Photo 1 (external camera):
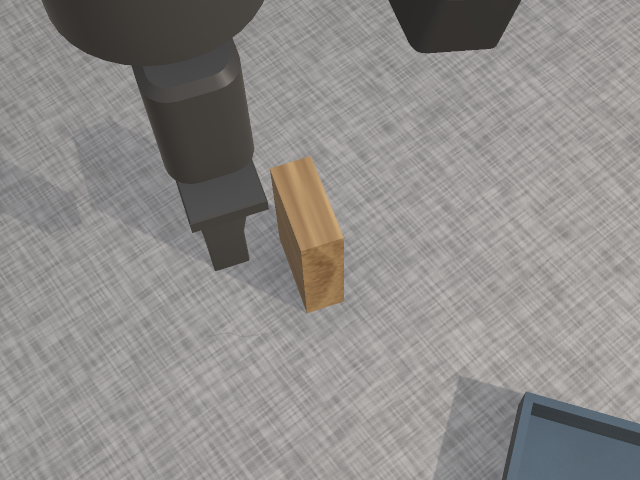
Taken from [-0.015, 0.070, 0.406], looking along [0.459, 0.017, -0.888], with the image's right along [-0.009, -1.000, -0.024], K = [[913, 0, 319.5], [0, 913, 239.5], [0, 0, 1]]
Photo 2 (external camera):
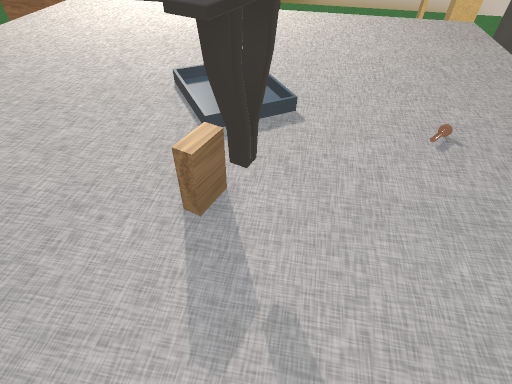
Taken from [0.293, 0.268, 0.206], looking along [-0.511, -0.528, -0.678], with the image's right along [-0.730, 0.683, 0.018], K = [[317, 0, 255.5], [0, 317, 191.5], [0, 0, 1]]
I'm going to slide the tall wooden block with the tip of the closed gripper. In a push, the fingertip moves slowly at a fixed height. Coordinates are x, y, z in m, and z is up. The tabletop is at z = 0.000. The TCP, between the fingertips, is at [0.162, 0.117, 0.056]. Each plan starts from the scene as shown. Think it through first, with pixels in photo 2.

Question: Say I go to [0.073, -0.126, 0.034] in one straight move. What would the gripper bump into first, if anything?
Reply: Path of the gripper's tip: [243, 159] to [175, 66]
Height above the table: 0.056 m to 0.034 m
After 0.027 m, a finger hits the tall wooden block at [217, 132].
Answer: The tall wooden block

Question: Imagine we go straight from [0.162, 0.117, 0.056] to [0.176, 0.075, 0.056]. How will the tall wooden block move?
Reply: Center of mass: [202, 170]
Path: [243, 159] to [197, 144]
The push is 0.056 m up, and the edge of the base is 0.010 m past the center of mass.
Tipping takes table friction over about 0.2, and most tables have more.
Answer: It starts to tip over.

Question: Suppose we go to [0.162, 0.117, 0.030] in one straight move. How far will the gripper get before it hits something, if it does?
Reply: Path of the gripper's tip: [243, 159] to [243, 184]
Height above the table: 0.056 m to 0.030 m
Nothing is in the way.
Answer: All the way
